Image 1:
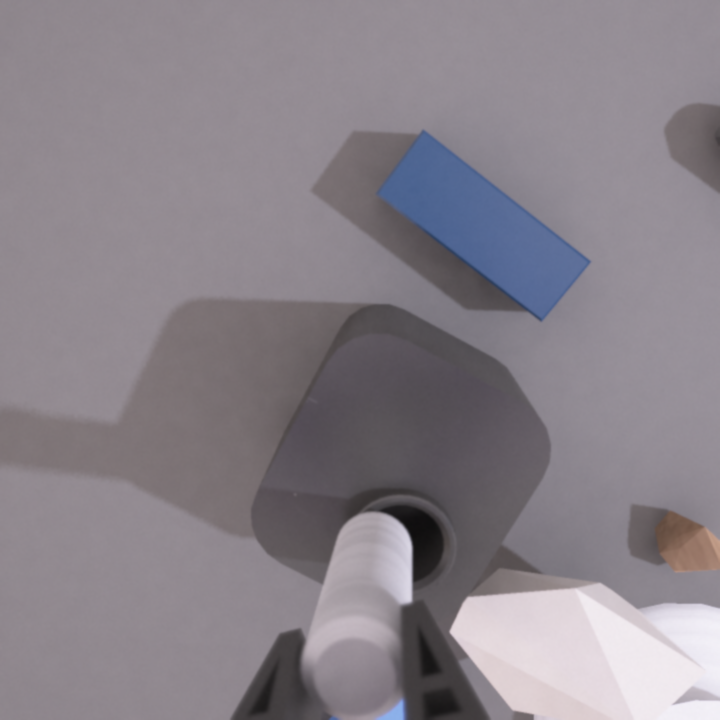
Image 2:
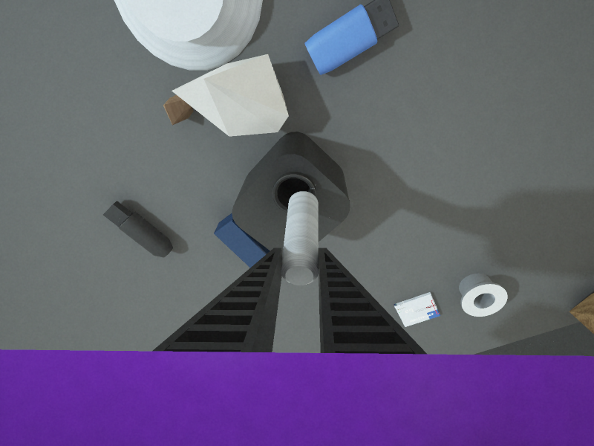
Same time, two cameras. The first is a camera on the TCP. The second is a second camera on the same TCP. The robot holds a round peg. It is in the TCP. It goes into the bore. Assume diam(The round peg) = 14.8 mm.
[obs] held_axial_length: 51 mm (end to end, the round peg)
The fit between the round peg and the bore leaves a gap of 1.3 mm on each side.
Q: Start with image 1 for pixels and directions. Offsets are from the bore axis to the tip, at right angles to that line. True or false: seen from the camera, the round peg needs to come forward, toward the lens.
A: False
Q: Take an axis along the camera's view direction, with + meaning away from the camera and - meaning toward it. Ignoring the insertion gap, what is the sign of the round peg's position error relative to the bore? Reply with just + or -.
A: -
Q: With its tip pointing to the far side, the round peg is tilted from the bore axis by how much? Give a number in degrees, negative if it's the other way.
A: +7
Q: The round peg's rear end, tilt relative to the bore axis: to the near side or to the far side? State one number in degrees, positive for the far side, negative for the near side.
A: -7
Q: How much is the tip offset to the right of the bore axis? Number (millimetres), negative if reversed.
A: -5.4
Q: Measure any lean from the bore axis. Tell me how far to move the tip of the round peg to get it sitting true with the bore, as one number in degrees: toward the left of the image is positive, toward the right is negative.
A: 2°
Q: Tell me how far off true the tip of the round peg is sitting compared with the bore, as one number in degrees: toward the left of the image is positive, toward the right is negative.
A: -2°
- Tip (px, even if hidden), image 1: (374, 545)
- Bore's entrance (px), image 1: (401, 547)
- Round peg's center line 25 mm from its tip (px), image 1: (366, 596)
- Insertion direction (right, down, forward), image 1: [0.04, -0.22, 0.98]
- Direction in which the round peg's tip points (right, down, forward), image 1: [0.07, -0.09, 0.99]
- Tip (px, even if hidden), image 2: (303, 201)
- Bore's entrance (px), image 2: (294, 195)
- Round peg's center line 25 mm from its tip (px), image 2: (301, 232)
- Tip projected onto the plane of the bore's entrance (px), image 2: (303, 199)
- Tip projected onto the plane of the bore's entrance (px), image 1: (374, 541)
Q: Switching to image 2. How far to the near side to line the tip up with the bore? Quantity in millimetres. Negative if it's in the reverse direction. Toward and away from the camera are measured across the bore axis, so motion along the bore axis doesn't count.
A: +2.2
